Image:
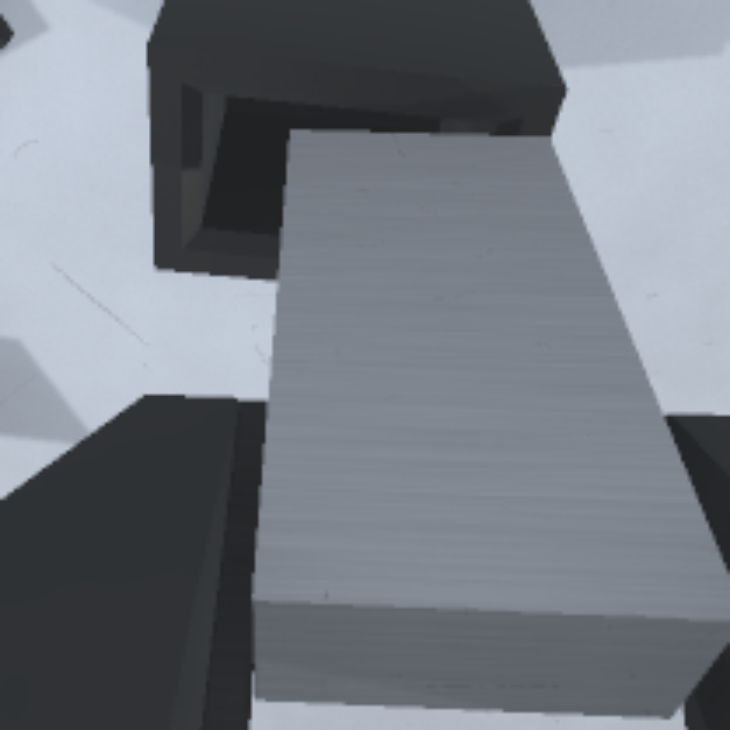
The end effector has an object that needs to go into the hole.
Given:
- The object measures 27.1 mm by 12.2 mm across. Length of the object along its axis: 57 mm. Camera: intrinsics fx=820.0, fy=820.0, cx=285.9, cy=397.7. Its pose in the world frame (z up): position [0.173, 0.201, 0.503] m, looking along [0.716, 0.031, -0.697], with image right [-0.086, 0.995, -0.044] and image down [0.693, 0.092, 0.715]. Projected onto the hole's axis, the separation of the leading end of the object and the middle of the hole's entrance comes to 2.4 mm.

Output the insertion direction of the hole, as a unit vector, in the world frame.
[0.00, 0.00, -1.00]
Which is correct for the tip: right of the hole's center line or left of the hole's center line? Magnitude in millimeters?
Right, 8.0 mm
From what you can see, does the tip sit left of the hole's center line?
No
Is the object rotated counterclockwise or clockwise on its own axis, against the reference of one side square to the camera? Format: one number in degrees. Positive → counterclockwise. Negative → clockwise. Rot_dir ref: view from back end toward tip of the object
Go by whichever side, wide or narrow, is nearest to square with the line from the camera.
-14
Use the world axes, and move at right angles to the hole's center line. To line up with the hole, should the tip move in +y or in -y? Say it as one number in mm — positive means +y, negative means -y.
-7.6
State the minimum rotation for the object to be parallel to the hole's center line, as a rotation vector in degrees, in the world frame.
[0, 2, 0]
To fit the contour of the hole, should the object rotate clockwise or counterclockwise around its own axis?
Clockwise
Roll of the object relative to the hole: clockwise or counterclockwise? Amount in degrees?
Counterclockwise, 4°
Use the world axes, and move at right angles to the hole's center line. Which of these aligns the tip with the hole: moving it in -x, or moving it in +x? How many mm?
+x, 2.8 mm
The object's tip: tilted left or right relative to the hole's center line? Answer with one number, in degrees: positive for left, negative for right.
0
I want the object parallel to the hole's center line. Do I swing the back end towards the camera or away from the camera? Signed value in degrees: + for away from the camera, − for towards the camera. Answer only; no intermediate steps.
2
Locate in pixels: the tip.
[412, 185]
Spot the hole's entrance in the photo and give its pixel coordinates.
[340, 188]
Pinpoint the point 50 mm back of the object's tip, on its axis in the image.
[465, 569]
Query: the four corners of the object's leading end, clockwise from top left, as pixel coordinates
[290, 128], [549, 136], [524, 236], [288, 228]
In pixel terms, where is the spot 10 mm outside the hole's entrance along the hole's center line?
[340, 239]
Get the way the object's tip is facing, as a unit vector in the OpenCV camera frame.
[0.04, -0.69, 0.72]
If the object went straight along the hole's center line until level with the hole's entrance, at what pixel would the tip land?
[411, 173]
